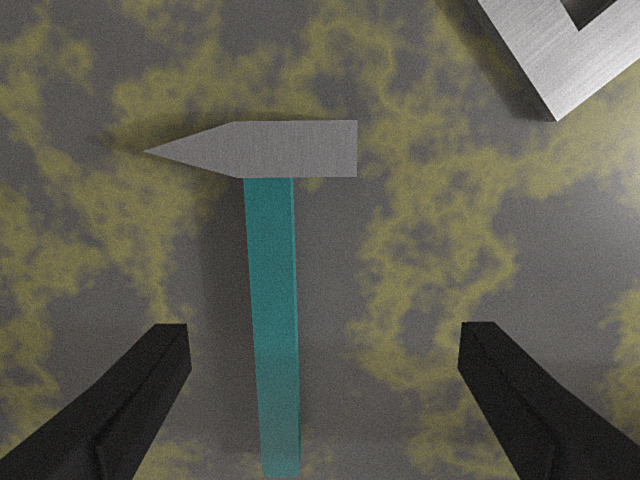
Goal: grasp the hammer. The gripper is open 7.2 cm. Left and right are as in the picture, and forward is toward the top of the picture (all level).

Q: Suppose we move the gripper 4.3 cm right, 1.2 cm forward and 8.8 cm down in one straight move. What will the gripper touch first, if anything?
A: Nothing

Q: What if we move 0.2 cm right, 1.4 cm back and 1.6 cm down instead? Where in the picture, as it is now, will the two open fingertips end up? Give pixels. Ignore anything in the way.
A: [218, 359] and [445, 358]

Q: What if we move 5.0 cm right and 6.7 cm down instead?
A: [355, 263] and [521, 262]

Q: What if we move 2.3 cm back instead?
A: [197, 419] and [451, 418]

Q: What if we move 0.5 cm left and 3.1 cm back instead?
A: [182, 441] and [431, 440]

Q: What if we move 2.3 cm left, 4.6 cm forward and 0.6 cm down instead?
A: [88, 171] and [376, 169]
